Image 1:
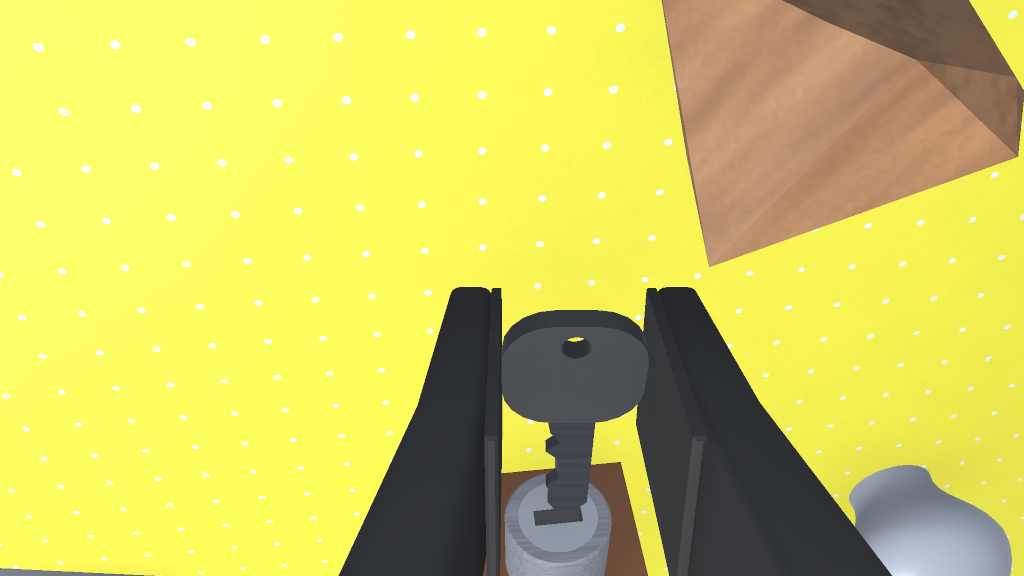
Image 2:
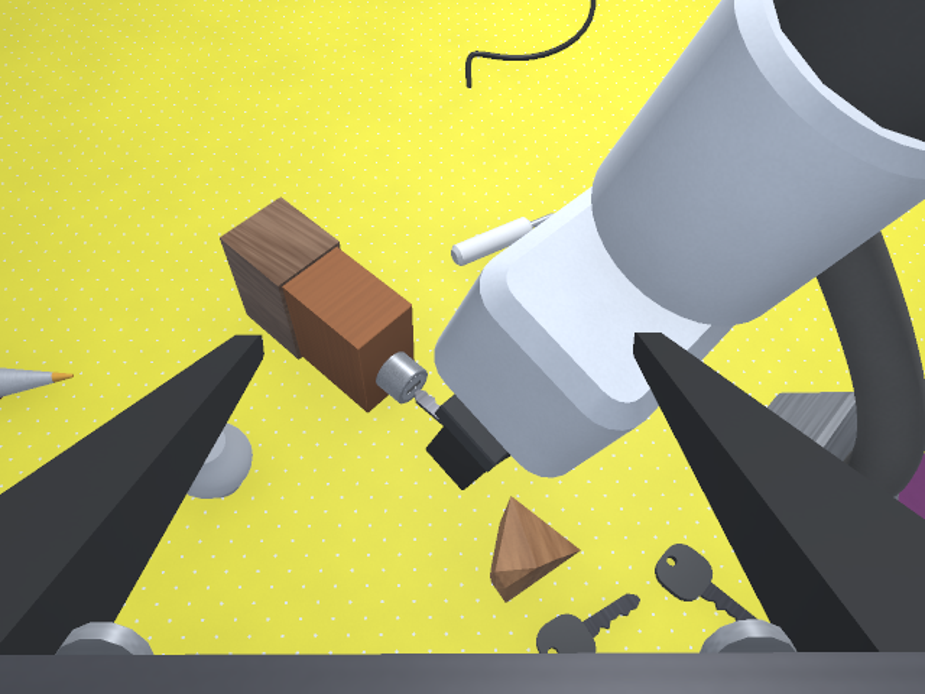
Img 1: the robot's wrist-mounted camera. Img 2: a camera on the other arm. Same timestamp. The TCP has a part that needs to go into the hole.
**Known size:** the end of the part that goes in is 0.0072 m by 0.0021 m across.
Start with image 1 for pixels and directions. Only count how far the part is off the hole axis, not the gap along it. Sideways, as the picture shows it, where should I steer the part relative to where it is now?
Further left
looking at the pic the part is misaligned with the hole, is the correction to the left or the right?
to the left
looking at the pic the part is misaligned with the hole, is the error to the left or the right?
to the right
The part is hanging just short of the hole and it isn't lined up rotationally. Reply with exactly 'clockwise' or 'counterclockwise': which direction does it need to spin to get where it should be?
counterclockwise
